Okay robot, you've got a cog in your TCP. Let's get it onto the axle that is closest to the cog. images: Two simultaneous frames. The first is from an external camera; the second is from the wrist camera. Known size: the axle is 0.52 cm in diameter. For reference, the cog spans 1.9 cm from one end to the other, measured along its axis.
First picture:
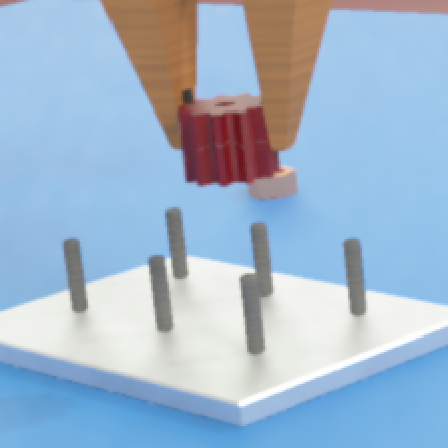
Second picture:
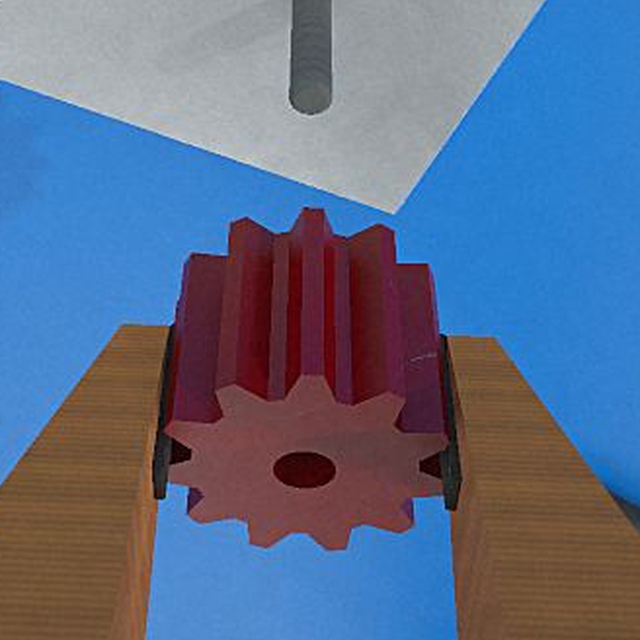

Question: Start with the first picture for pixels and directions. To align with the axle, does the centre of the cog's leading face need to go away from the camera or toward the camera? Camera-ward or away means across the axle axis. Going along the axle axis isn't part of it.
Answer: away
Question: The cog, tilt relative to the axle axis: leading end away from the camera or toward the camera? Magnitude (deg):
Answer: 0°
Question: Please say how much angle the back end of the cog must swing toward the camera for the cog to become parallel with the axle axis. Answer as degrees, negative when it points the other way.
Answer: 0
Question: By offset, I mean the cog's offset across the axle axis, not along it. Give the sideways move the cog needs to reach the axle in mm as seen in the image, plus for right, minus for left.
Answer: +1.2 mm
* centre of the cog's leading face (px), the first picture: (232, 174)
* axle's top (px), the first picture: (248, 274)
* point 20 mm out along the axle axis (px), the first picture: (240, 204)
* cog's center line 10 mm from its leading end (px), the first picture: (228, 138)
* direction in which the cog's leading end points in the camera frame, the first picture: [0.09, 0.94, 0.33]
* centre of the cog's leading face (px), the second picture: (306, 301)
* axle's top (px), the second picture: (310, 101)
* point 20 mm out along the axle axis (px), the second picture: (309, 221)
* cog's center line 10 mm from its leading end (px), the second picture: (305, 382)
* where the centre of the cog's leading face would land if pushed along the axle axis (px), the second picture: (308, 116)
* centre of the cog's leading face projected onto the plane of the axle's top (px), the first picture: (244, 277)
